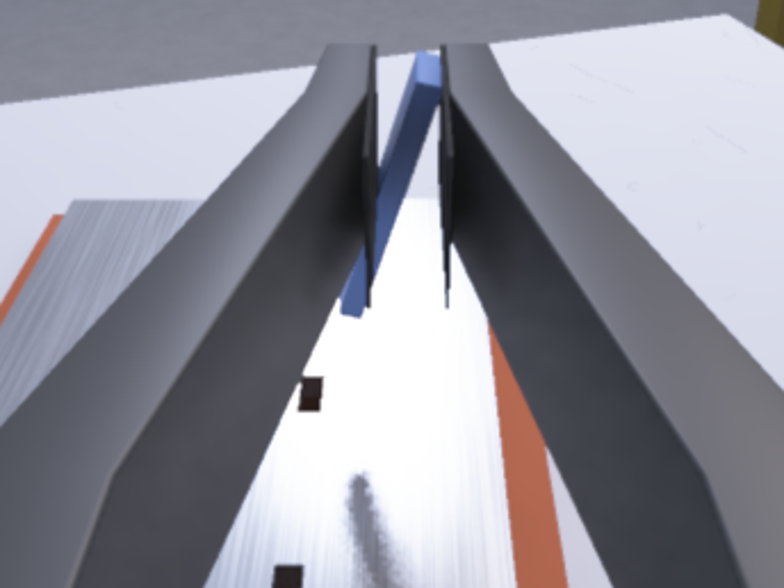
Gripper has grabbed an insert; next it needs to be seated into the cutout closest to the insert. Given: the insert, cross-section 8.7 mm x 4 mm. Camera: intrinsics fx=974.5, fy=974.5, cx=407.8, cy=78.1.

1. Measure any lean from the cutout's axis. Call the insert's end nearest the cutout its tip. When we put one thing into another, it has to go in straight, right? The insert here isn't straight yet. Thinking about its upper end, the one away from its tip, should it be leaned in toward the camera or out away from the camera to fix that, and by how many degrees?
Out away from the camera, 8 degrees.
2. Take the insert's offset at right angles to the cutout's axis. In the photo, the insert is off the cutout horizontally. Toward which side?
The right side
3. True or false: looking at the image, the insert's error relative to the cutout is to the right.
True
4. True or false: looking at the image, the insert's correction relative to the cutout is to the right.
False
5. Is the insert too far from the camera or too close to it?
Too far from the camera, by 1.4 mm.
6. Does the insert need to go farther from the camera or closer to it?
Closer to the camera, by 1.4 mm.
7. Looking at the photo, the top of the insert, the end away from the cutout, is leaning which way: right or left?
right
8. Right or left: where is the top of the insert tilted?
right
